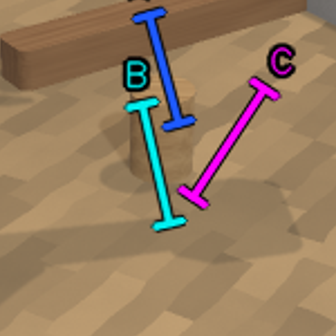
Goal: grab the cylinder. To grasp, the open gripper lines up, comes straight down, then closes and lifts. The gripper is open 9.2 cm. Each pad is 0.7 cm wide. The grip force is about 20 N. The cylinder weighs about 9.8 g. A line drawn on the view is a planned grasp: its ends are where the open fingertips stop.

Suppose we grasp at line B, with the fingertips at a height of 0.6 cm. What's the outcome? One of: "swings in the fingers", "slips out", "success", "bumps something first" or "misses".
success
